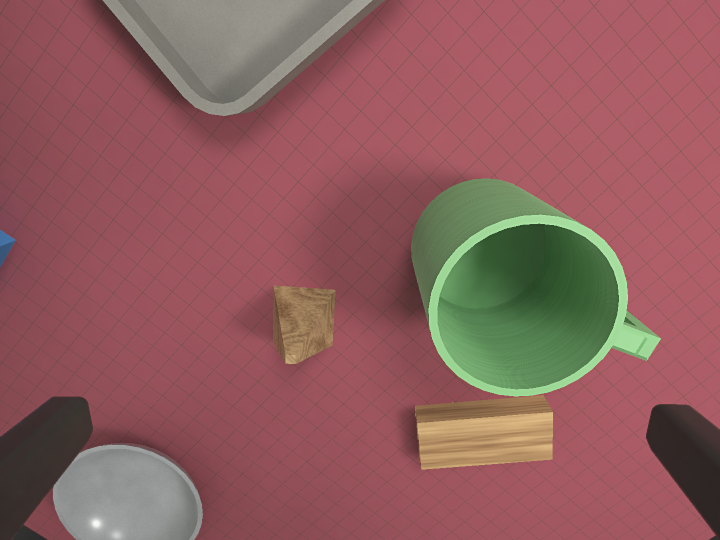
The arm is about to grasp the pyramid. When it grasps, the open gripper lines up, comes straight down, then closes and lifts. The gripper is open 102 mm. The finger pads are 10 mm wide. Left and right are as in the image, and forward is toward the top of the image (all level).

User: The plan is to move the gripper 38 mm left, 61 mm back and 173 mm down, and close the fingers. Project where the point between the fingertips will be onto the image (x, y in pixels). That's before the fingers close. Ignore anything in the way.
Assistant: (299, 322)

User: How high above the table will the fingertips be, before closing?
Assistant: 30 mm

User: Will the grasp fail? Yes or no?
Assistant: No
